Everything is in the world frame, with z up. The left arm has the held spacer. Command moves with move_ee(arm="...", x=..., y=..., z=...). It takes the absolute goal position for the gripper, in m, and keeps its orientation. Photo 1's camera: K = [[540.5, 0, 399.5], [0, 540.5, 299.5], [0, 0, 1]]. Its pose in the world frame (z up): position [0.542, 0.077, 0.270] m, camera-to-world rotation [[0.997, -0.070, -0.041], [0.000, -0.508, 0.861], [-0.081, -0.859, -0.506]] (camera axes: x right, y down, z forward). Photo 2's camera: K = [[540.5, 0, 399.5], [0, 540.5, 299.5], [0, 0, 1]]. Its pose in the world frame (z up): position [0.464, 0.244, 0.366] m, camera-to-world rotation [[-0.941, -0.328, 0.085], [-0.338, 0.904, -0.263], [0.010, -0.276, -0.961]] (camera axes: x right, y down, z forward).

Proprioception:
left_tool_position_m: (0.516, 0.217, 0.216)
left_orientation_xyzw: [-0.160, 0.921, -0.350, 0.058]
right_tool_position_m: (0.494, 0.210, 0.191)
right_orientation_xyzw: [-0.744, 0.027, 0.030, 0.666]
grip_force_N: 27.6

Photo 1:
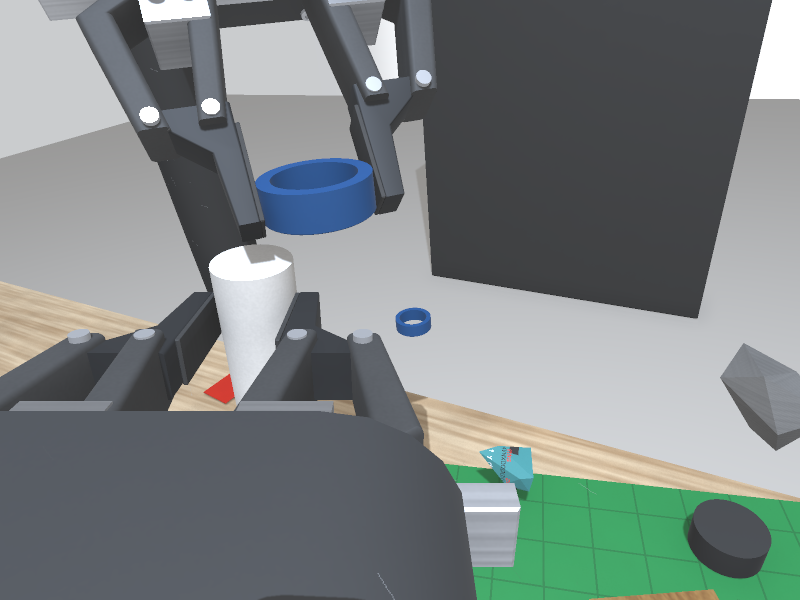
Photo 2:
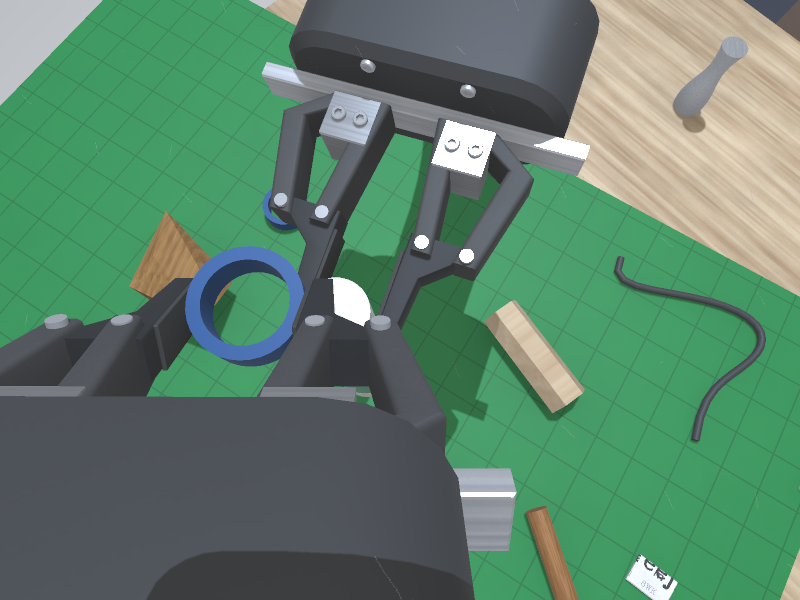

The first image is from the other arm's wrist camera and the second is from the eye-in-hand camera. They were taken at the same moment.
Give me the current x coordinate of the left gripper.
0.516 m
